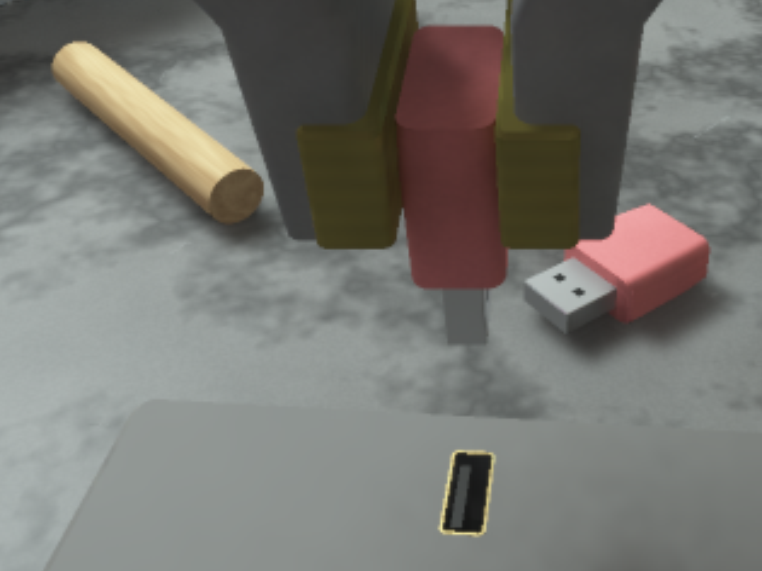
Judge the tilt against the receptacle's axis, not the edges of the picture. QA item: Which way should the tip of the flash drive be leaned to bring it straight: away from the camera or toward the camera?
The tip should be leaned 9.1° toward the camera.
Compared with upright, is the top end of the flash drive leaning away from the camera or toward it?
toward
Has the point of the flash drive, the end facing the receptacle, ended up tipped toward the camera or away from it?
Away from it
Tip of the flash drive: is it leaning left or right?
Right.
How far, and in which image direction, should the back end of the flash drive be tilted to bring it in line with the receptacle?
3.2° to the right
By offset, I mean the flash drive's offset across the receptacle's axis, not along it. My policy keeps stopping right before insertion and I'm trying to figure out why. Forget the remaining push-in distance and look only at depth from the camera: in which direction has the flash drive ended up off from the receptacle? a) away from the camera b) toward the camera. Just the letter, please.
a
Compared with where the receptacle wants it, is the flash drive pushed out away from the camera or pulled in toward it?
Pushed out
